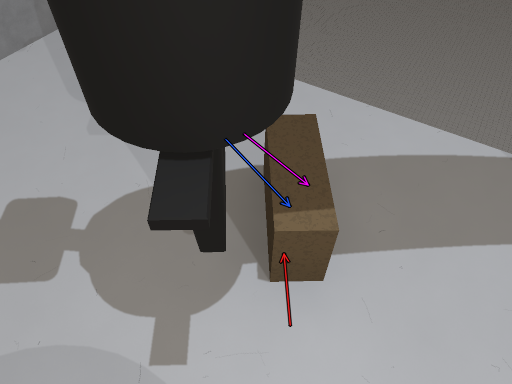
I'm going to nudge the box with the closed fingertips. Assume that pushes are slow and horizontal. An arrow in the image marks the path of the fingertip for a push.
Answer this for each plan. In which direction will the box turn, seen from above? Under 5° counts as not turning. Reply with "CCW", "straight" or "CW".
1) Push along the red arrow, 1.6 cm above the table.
straight
